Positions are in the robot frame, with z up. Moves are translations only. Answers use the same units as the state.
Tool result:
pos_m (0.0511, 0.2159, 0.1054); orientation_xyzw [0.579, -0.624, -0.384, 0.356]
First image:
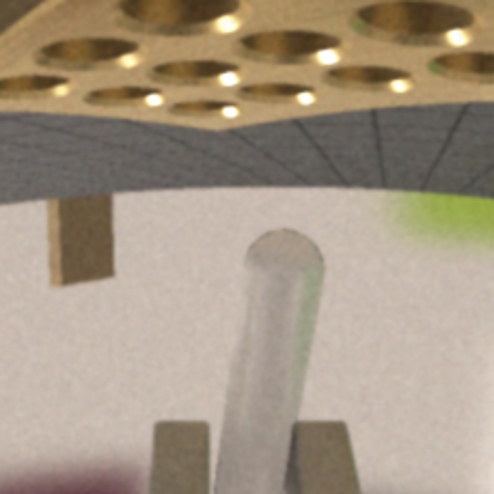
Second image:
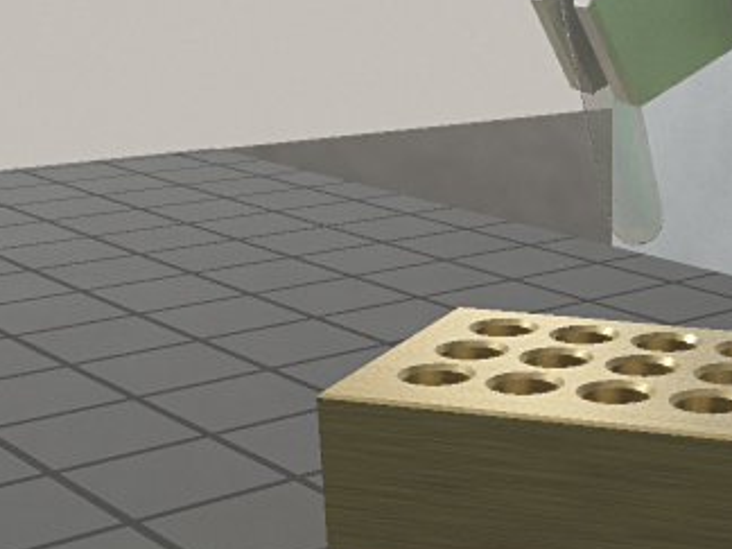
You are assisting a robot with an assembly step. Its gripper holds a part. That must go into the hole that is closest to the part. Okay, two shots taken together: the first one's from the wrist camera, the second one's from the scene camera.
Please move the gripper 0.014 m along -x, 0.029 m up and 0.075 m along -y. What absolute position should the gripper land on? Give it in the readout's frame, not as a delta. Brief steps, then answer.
Now at (0.0511, 0.2159, 0.1054)
Move by (-0.0140, -0.0750, 0.0290)
x: 0.0511 - 0.0140 = 0.0371
y: 0.2159 - 0.0750 = 0.1409
z: 0.1054 + 0.0290 = 0.1344
=> (0.0371, 0.1409, 0.1344)
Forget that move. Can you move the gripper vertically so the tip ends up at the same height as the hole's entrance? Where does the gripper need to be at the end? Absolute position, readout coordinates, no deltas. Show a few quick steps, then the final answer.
Now at (0.0511, 0.2159, 0.1054)
Move by (0.0000, 0.0000, -0.0268)
x: 0.0511 + 0.0000 = 0.0511
y: 0.2159 + 0.0000 = 0.2159
z: 0.1054 - 0.0268 = 0.0786
=> (0.0511, 0.2159, 0.0786)
